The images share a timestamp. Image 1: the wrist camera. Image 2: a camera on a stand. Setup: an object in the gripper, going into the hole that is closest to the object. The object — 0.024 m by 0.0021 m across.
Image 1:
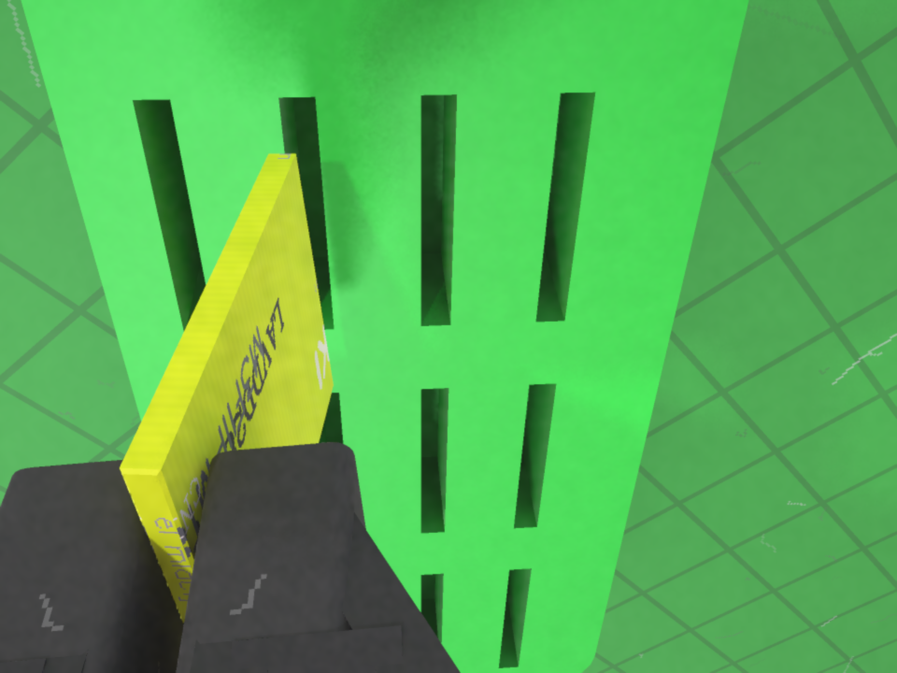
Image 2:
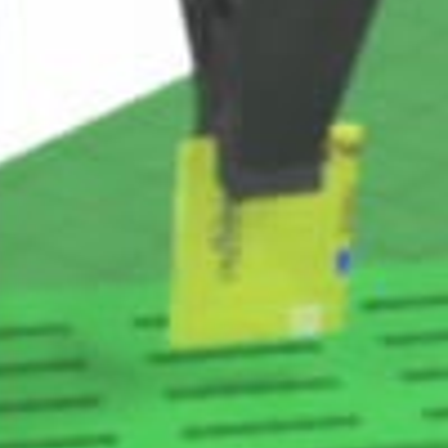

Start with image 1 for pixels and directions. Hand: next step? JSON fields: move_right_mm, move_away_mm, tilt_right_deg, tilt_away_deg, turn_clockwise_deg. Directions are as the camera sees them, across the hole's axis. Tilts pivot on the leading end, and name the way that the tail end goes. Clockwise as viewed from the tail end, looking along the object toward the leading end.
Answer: {"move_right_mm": 0.0, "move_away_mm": -0.2, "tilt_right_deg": 9, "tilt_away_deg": -2, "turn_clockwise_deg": 3}
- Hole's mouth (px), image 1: (309, 225)
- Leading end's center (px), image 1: (304, 279)
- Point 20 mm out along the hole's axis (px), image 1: (298, 371)
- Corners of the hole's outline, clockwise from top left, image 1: (278, 97), (315, 96), (334, 329), (303, 330)
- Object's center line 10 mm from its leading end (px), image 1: (278, 357)
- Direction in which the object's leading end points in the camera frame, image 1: [0.08, -0.64, 0.76]
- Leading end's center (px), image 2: (255, 336)
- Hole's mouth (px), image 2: (252, 389)
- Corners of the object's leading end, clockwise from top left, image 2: (168, 340), (337, 323), (341, 331), (172, 349)
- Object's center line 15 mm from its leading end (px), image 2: (262, 244)
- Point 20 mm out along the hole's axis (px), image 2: (256, 257)
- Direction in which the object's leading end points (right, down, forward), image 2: [-0.03, 0.78, 0.62]
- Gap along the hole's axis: 8 mm
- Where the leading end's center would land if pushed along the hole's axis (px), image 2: (253, 389)
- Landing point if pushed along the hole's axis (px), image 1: (308, 226)
